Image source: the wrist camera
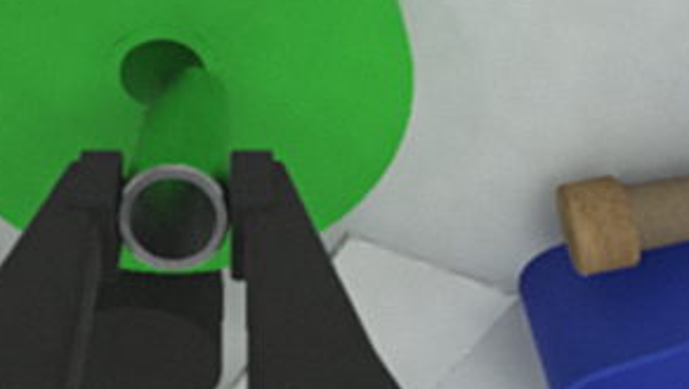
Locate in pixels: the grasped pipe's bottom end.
(189, 107)
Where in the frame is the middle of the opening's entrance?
(162, 74)
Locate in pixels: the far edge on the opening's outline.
(160, 109)
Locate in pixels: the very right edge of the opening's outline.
(206, 77)
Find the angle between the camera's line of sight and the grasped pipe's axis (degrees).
18
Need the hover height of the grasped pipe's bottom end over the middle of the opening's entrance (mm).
10
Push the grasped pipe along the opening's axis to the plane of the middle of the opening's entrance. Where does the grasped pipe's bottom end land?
(190, 77)
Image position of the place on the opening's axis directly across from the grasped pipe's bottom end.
(160, 105)
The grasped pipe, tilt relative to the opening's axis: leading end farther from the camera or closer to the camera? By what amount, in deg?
21° farther
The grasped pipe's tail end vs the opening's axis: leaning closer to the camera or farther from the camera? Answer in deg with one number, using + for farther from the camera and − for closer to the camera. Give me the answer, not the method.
-21
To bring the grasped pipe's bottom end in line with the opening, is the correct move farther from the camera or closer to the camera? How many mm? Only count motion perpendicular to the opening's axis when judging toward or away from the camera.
0 mm
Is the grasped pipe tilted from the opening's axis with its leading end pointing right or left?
right
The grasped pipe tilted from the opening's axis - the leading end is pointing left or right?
right
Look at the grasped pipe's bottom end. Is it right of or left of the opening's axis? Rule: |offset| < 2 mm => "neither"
right
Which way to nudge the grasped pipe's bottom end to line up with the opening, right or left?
left
